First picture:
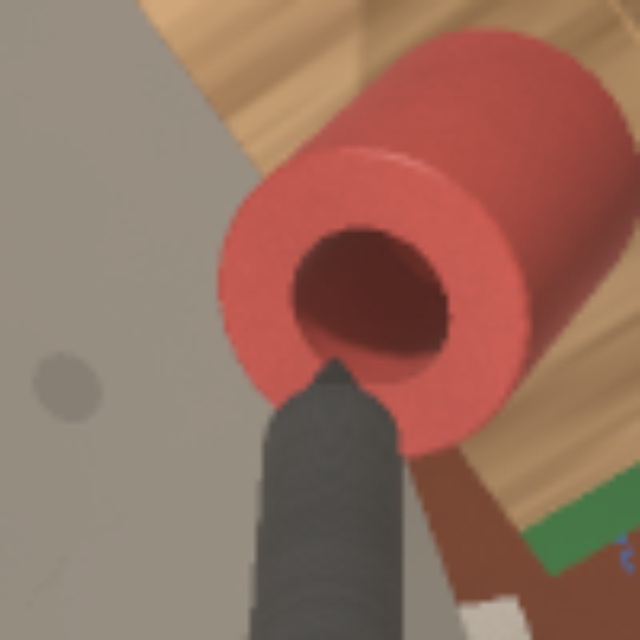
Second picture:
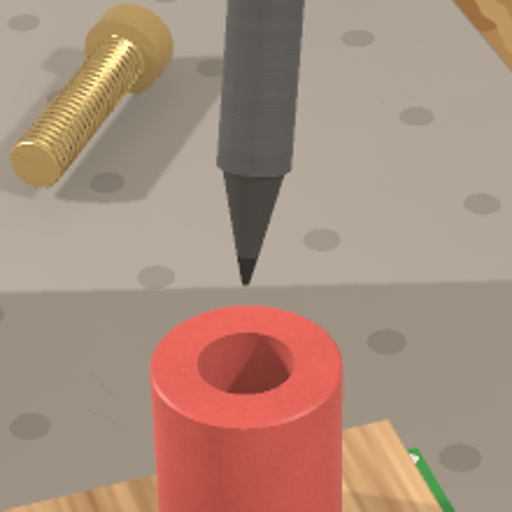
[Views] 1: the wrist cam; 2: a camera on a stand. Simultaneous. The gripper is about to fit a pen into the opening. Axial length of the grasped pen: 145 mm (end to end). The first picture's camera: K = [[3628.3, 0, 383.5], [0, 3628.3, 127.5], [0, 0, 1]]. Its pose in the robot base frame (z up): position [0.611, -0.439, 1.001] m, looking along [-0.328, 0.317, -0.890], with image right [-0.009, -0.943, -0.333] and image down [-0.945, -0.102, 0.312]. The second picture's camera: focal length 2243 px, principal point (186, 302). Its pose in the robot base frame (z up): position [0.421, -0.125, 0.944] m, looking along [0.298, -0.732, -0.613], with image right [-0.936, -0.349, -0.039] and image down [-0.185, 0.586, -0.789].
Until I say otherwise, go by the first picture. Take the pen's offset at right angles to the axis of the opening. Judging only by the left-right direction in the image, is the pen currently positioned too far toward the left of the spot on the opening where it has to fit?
No
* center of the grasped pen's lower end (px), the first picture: (334, 362)
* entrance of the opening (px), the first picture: (370, 306)
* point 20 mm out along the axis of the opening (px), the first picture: (279, 401)
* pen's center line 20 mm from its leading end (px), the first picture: (331, 466)
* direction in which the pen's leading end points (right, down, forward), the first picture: [0.00, -0.31, 0.95]
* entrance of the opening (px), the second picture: (246, 363)
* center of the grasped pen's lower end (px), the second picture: (245, 284)
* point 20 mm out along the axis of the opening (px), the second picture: (242, 245)
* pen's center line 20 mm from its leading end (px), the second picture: (255, 140)
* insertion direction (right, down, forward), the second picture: [0.04, 0.79, 0.61]
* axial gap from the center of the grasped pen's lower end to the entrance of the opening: 12.4 mm
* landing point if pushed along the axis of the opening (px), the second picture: (247, 355)
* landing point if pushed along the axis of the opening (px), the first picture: (388, 305)
